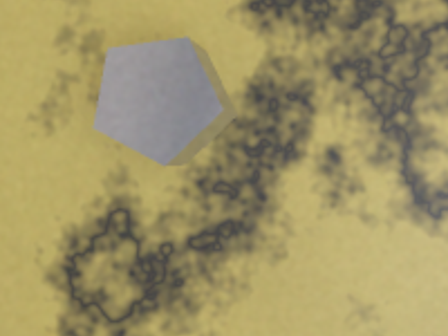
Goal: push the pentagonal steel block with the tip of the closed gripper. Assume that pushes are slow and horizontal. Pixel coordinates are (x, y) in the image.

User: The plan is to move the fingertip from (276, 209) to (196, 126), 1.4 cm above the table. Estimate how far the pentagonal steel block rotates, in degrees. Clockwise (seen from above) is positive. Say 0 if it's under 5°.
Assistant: 0
